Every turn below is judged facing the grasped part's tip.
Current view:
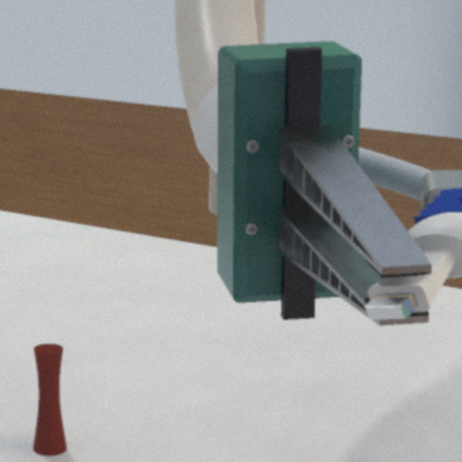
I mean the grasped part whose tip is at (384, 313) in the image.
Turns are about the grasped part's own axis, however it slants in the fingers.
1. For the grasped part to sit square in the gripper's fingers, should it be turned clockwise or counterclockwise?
Clockwise

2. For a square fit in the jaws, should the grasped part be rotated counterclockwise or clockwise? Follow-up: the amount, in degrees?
16 deg clockwise
